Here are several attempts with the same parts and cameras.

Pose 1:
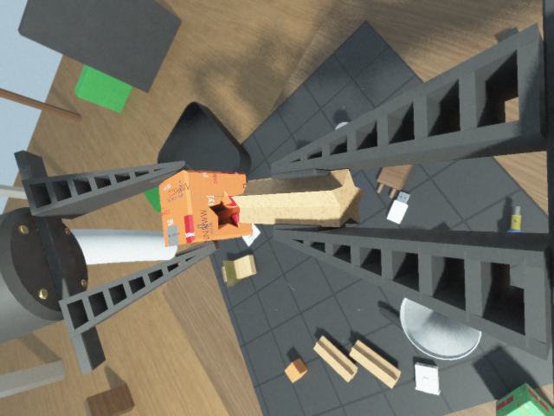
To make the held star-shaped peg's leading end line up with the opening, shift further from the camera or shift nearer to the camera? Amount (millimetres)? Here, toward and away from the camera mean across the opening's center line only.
further, 7.2 mm

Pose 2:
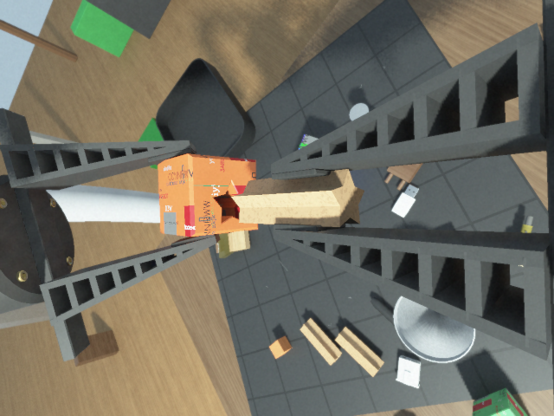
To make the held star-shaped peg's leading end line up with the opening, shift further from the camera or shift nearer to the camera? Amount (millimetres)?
0.0 mm

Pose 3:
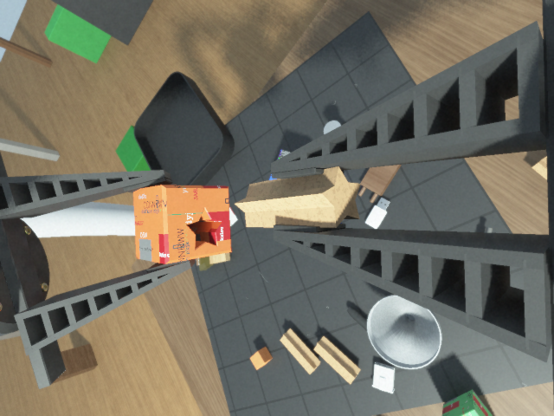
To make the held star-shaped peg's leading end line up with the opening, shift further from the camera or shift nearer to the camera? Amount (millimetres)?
nearer, 6.2 mm

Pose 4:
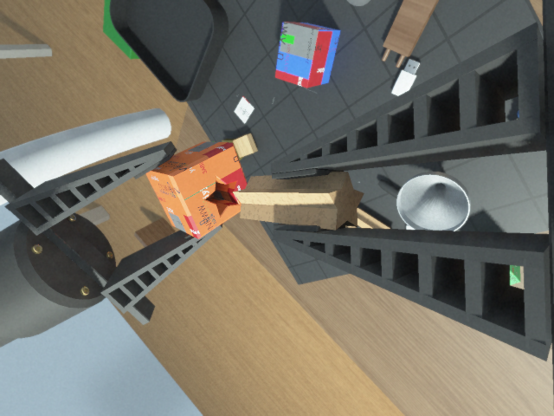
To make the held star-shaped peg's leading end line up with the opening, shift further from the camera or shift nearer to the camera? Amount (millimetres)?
further, 2.8 mm

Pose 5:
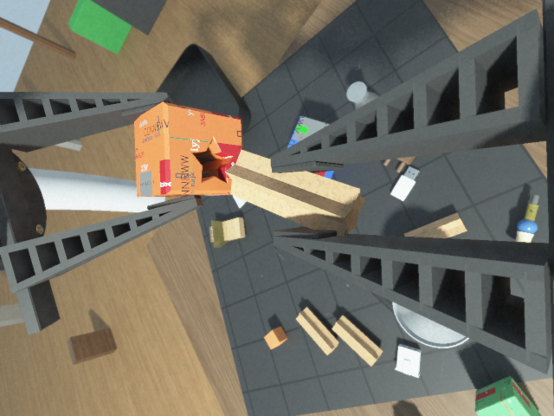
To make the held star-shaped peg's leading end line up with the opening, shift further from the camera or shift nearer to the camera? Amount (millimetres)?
nearer, 5.8 mm

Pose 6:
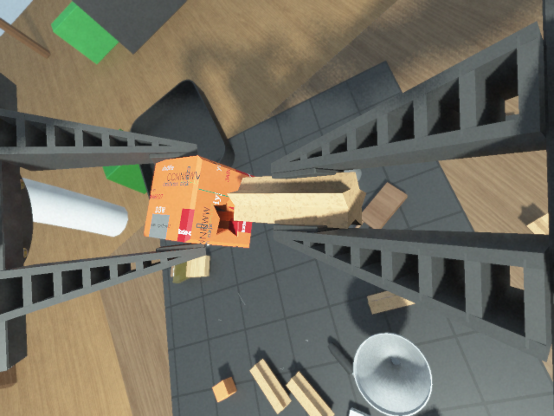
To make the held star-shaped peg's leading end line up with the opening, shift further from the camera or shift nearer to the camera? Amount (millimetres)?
further, 0.9 mm
